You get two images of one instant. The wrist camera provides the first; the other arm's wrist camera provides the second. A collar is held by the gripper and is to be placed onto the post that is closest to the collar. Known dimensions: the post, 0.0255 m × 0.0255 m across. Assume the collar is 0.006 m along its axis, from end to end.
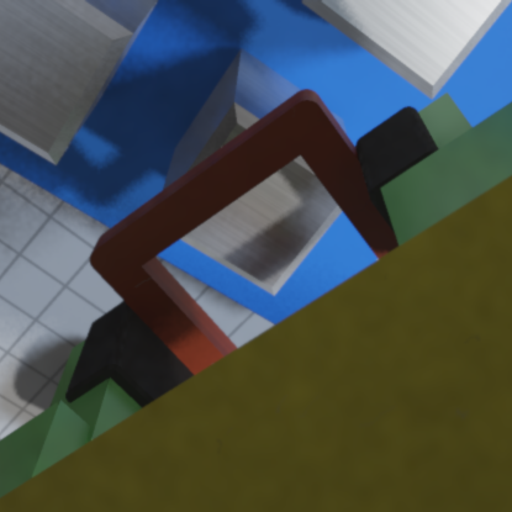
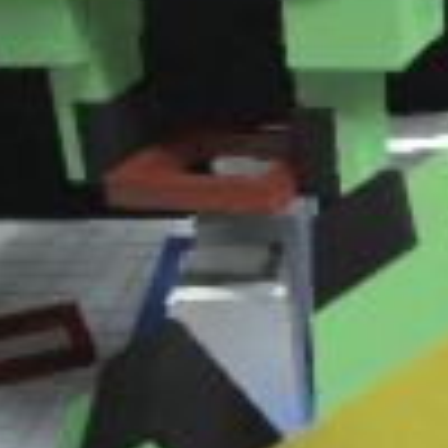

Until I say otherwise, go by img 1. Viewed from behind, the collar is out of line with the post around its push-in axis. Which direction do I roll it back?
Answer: Counterclockwise
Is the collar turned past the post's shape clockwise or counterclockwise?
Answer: clockwise
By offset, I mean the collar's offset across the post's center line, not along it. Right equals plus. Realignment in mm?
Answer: -3.7 mm
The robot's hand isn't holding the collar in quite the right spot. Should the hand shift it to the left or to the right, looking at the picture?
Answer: It should shift it to the left.
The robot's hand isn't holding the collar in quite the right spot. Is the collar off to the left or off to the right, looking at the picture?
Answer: It's off to the right.
